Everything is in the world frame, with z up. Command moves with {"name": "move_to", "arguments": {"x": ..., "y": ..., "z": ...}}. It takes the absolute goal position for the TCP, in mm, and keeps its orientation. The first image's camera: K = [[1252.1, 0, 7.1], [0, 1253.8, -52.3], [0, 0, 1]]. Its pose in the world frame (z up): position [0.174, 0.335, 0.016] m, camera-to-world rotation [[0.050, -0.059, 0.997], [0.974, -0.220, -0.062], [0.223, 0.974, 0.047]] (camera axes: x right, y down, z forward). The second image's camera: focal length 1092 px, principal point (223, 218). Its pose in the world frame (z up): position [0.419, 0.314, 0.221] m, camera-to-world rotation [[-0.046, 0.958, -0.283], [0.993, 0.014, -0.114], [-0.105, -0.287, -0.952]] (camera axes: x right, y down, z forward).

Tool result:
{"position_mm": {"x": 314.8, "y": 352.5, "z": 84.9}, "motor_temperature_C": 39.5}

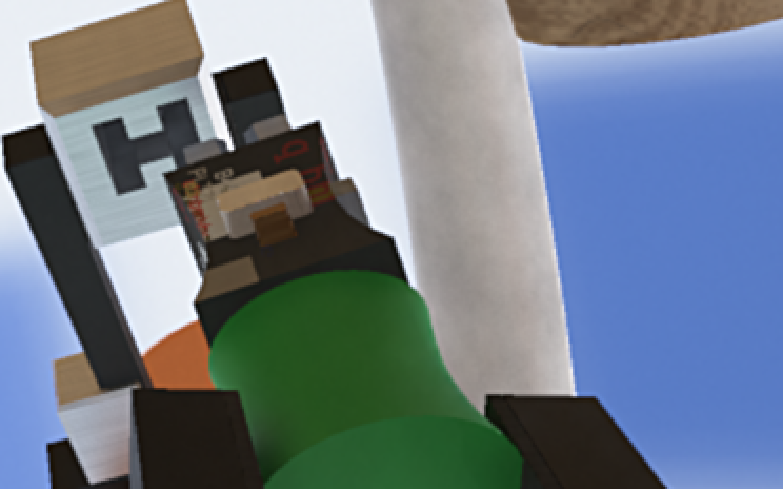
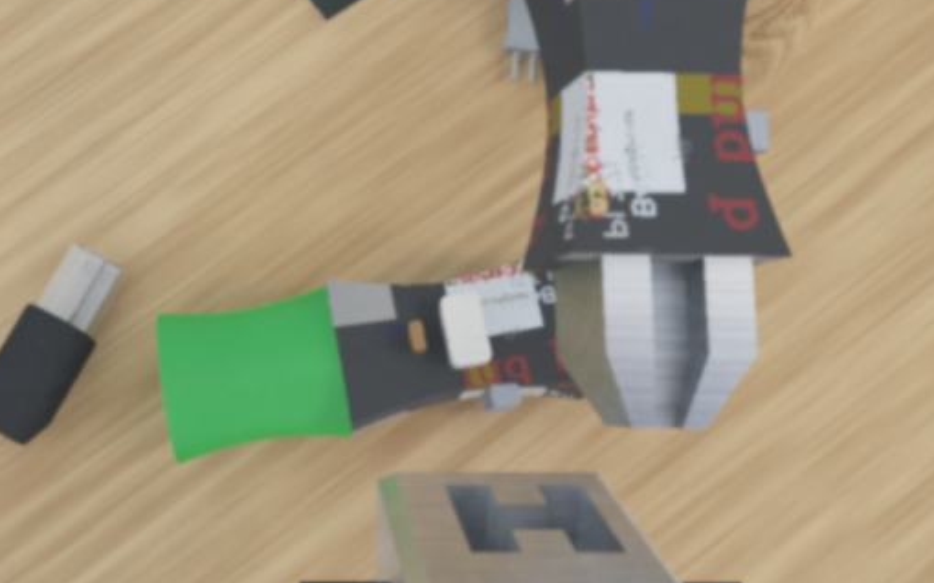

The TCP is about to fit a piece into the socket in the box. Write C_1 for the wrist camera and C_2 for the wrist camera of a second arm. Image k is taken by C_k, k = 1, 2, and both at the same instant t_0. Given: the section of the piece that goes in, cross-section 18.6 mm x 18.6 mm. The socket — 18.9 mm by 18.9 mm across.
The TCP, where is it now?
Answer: {"x": 314.8, "y": 352.5, "z": 84.9}
